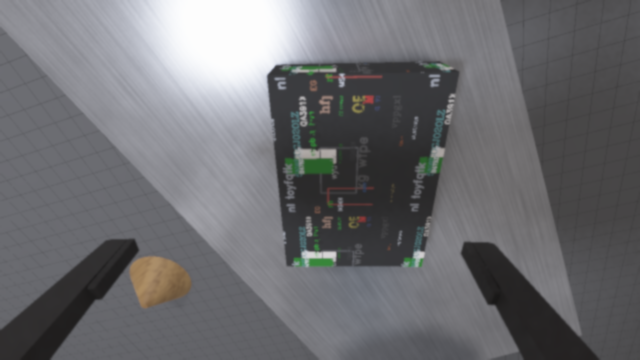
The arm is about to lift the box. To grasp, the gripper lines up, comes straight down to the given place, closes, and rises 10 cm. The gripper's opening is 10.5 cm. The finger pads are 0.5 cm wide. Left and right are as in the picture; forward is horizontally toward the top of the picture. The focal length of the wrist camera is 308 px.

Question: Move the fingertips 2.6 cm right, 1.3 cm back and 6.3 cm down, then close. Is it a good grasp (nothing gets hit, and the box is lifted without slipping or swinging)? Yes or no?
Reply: Yes

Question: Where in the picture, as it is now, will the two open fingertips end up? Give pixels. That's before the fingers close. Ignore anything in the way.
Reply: (259, 182) and (460, 182)

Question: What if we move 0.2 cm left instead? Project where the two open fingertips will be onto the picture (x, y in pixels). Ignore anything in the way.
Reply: (132, 243) and (455, 246)

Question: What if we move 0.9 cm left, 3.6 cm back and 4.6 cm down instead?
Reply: (189, 236) and (393, 237)

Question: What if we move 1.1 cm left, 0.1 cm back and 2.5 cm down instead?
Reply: (144, 202) and (407, 203)

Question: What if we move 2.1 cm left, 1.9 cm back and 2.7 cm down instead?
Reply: (138, 234) and (378, 236)

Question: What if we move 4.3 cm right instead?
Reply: (268, 246) and (598, 249)

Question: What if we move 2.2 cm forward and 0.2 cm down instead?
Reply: (120, 183) and (476, 184)

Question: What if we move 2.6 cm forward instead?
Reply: (112, 176) and (482, 177)
